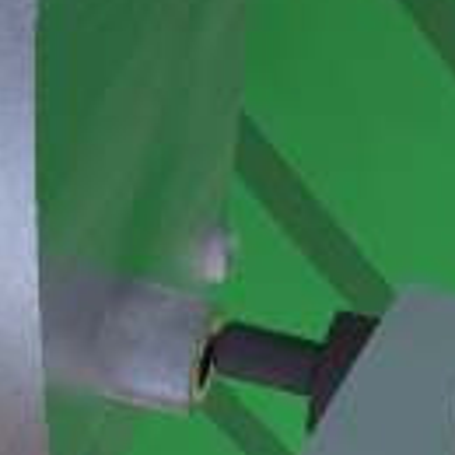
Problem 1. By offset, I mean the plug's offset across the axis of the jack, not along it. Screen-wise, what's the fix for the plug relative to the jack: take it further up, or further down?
Take it further down on the screen.
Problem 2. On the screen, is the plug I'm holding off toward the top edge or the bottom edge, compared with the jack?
top
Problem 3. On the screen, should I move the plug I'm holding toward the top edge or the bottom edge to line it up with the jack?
bottom
